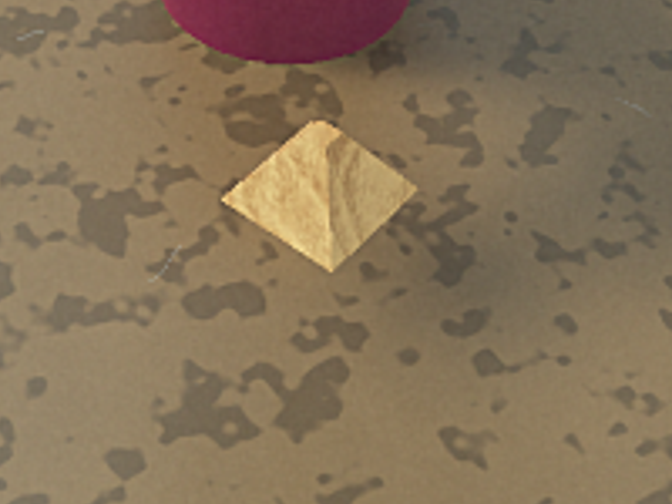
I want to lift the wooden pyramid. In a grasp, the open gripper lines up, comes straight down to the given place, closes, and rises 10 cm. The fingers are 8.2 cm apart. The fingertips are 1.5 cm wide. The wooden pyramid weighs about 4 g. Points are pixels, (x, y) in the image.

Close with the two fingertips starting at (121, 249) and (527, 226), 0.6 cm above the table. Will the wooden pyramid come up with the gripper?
No.
